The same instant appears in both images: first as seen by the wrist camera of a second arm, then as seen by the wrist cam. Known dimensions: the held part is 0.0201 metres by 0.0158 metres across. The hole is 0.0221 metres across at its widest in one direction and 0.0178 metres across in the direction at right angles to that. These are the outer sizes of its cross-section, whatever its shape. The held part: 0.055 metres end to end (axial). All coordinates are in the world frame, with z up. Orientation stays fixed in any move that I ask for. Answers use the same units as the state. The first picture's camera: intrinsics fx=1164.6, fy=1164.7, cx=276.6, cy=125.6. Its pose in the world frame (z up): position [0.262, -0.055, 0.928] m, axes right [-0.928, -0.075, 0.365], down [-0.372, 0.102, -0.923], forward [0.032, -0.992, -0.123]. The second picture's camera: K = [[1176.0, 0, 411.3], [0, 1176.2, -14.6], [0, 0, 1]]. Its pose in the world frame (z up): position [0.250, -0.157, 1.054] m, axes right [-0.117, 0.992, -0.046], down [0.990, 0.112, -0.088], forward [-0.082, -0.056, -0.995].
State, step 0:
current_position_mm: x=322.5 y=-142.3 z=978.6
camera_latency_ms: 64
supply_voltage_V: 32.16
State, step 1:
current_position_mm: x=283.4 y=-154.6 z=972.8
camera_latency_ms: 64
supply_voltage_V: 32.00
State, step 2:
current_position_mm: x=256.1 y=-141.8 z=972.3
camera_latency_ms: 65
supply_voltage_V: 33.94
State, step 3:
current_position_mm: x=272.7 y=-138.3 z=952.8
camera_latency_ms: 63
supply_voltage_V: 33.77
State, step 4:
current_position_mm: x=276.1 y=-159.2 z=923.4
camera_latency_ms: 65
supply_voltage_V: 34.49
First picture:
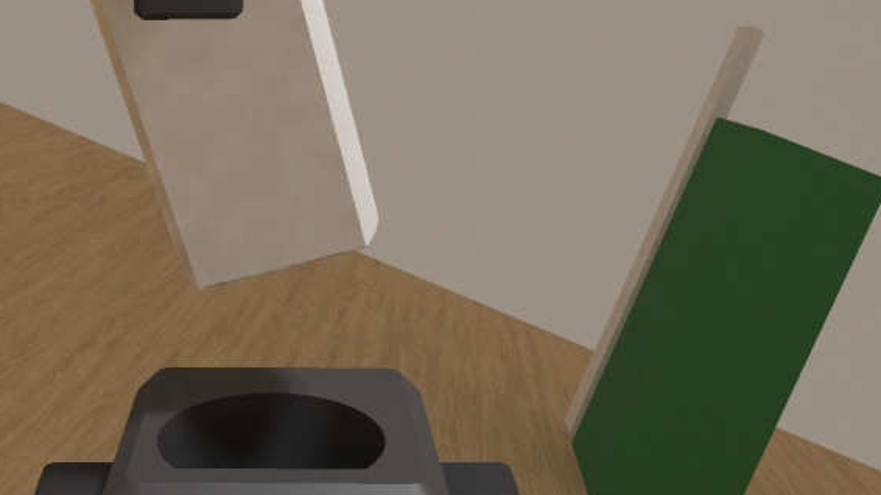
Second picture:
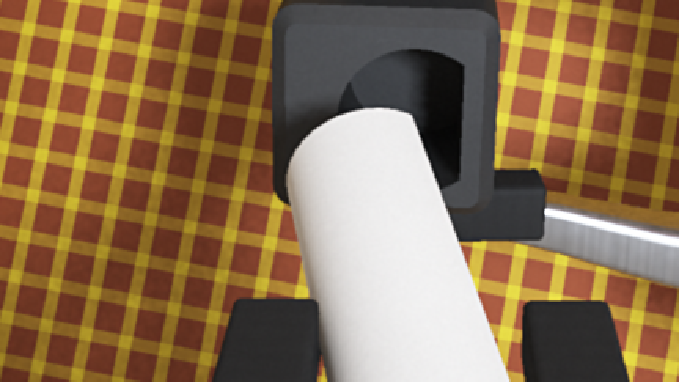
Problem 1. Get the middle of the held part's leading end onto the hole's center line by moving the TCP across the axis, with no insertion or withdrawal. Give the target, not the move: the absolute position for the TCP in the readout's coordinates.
x=276.4 y=-153.2 z=922.9
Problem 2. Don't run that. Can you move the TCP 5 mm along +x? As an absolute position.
x=281.1 y=-159.2 z=923.4
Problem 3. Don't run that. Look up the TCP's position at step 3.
x=272.7 y=-138.3 z=952.8
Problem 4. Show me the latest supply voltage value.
34.49 V
